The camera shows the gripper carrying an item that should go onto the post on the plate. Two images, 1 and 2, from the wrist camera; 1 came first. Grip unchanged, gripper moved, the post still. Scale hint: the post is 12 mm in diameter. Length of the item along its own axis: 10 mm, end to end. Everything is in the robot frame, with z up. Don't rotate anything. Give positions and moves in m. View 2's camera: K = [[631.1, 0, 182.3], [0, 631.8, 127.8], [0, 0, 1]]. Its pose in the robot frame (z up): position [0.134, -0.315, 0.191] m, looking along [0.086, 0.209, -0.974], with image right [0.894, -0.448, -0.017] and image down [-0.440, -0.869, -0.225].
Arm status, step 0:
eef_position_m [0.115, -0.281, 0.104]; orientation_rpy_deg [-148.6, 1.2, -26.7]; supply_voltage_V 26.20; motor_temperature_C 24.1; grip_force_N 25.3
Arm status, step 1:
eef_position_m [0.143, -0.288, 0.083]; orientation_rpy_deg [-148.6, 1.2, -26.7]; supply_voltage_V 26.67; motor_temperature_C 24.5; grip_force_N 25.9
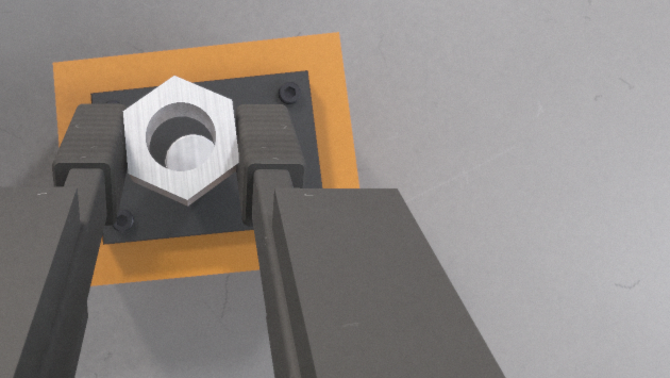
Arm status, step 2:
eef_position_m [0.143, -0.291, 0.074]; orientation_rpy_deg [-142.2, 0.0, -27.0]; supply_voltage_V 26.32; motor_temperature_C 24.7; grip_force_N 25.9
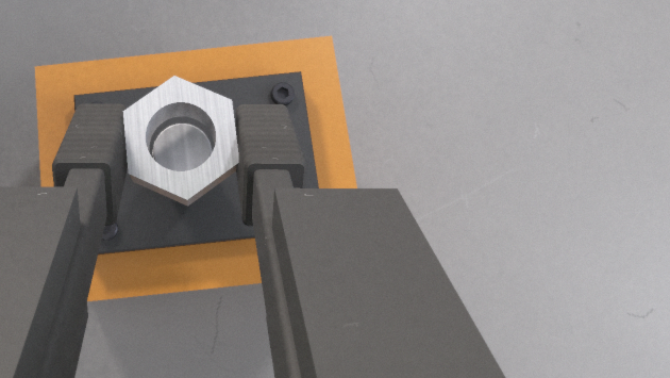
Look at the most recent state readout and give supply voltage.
26.32 V
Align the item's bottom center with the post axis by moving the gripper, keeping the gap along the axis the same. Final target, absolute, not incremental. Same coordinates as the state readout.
[0.143, -0.291, 0.074]
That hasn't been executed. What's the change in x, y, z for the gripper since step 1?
[0.000, -0.003, -0.009]
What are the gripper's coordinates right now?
[0.143, -0.291, 0.074]
